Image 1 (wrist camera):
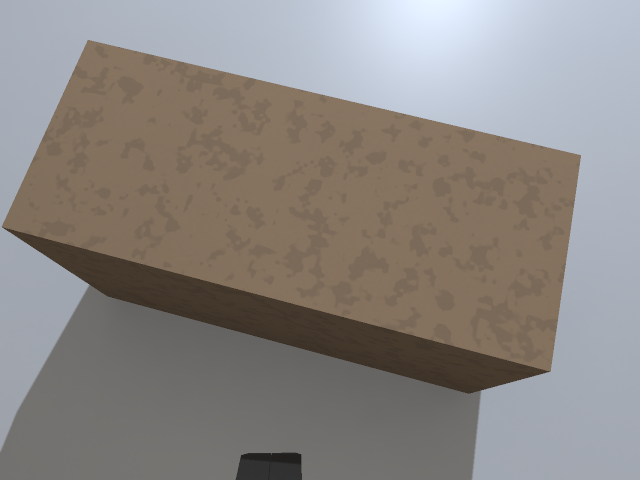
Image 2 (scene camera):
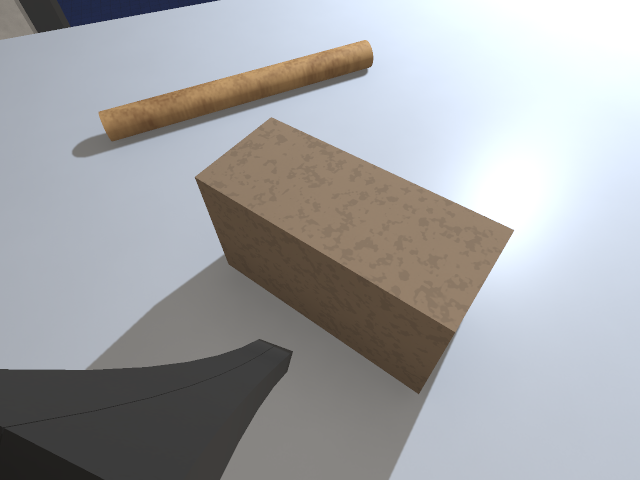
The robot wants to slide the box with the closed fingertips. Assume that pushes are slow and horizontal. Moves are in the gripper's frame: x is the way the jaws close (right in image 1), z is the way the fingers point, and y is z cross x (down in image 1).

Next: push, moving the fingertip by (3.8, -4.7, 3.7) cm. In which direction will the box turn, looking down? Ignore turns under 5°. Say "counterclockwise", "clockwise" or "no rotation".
counterclockwise

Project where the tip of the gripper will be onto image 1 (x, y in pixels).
(427, 204)

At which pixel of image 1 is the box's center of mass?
(301, 238)

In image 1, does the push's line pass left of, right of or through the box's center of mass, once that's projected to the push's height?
Right of it
